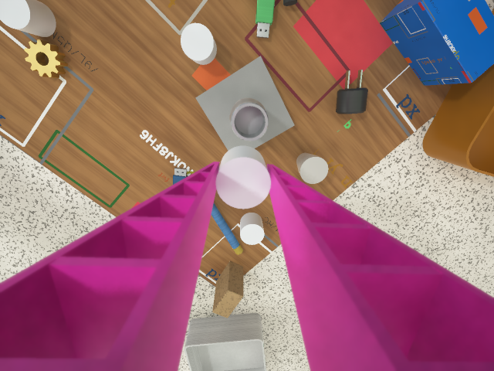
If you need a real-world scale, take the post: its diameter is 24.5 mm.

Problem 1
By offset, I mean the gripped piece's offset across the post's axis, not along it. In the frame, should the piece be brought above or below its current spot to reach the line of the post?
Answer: Above
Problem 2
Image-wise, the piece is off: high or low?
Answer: Low
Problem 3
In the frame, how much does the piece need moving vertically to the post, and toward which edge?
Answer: 28.2 mm, toward the top edge
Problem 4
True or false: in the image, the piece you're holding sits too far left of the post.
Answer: True
